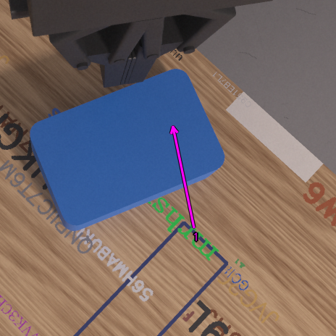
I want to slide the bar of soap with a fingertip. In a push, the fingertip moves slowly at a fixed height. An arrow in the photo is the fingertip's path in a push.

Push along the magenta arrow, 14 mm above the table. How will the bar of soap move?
It slides, and turns counterclockwise by about 40° (seen from above).
